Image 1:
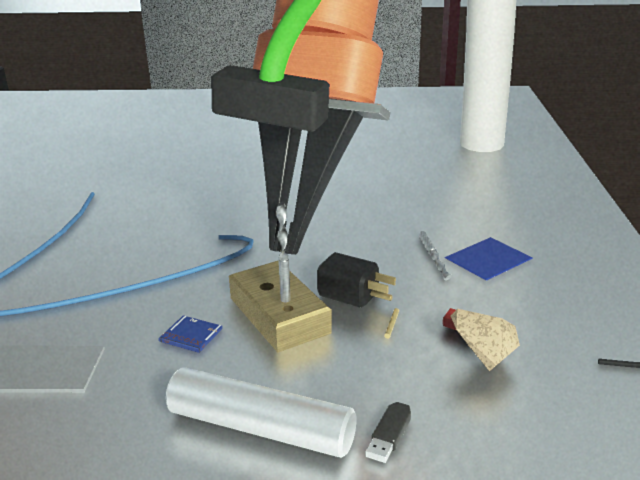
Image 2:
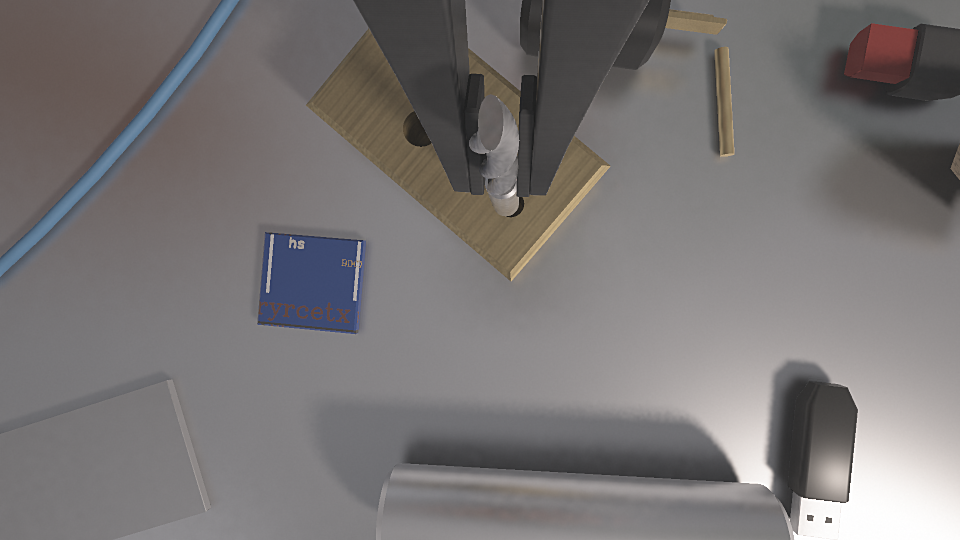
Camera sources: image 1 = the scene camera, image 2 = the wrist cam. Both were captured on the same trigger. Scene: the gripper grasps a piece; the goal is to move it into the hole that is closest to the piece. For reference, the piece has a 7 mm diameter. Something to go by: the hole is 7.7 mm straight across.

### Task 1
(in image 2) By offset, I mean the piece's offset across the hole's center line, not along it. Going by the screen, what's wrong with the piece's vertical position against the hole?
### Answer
It's low
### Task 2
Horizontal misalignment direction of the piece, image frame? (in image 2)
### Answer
left
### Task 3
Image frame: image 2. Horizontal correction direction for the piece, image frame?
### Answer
right
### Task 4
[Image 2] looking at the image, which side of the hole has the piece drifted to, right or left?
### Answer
left
